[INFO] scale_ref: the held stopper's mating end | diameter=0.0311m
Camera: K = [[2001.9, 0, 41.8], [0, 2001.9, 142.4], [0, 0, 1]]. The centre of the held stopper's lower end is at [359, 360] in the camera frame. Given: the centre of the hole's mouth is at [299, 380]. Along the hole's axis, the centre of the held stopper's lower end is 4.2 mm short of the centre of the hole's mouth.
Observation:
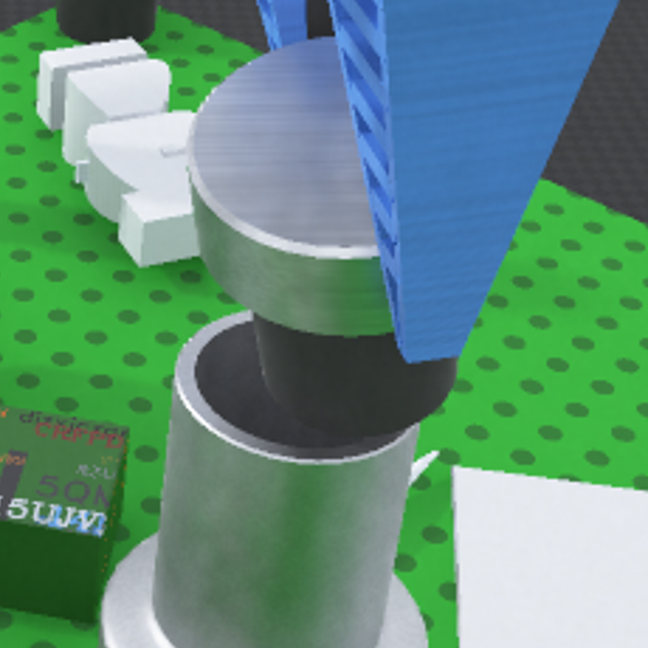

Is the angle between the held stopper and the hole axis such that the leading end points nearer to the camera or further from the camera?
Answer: Further

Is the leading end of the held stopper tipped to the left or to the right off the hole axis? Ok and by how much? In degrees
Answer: Right, 8°

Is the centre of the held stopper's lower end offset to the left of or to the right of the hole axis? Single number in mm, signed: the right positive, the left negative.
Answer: 8

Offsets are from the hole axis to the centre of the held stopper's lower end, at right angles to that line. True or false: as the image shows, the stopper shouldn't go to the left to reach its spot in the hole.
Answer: False
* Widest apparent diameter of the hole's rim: 211 px
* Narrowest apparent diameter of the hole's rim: 127 px
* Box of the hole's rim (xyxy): [194, 317, 403, 448]
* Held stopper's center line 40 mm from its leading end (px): [349, 167]
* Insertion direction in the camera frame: [-0.05, 0.85, 0.52]
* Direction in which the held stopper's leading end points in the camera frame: [0.14, 0.73, 0.67]
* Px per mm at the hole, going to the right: 6.7
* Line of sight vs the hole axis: 53°
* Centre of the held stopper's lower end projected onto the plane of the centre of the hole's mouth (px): [355, 382]
